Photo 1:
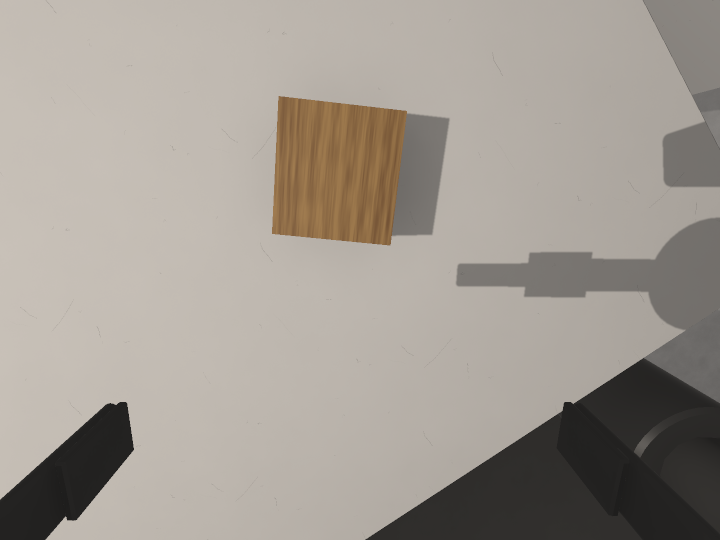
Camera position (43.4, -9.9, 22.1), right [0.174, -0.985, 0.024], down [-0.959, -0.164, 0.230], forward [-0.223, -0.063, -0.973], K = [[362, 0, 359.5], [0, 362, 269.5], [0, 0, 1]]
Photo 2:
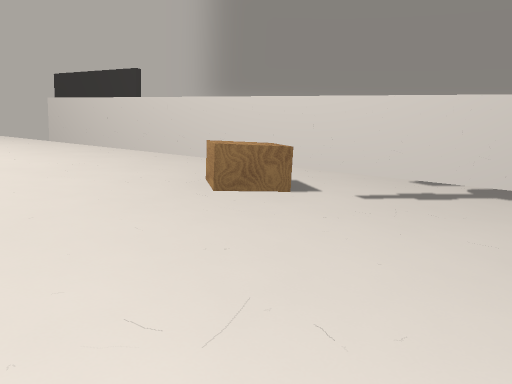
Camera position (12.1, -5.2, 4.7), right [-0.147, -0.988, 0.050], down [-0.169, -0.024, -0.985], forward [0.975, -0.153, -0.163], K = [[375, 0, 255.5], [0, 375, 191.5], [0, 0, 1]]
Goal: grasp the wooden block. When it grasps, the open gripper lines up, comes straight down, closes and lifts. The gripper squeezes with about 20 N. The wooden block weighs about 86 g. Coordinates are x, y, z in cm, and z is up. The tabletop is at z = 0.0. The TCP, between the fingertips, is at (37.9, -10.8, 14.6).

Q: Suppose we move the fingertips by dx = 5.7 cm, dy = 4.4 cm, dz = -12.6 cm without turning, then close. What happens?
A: A finger hits the wooden block on the way in.
